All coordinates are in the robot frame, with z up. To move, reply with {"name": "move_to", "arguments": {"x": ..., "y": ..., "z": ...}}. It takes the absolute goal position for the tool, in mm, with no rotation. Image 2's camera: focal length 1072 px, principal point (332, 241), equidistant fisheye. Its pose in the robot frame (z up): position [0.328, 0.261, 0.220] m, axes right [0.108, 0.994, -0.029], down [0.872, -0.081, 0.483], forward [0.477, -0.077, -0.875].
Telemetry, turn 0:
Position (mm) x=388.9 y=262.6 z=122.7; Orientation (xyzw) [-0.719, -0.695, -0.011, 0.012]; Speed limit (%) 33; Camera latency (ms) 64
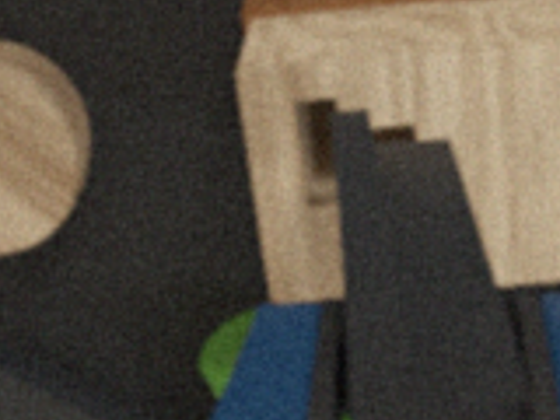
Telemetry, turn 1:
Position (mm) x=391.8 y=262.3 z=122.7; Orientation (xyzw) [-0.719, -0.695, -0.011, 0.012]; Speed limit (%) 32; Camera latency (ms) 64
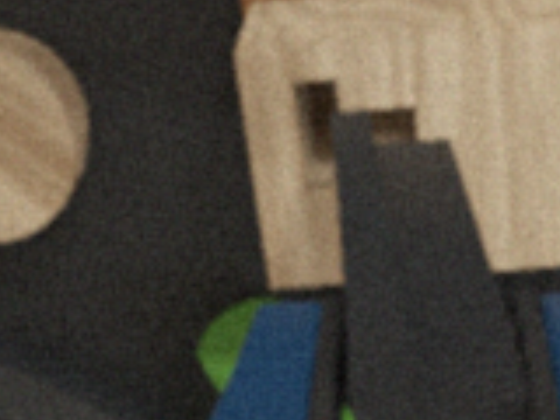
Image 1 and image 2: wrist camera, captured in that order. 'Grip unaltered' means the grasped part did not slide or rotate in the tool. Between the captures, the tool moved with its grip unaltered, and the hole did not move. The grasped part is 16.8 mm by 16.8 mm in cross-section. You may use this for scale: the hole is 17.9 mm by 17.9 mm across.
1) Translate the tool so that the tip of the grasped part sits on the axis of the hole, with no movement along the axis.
{"name": "move_to", "arguments": {"x": 390.5, "y": 257.4, "z": 122.7}}
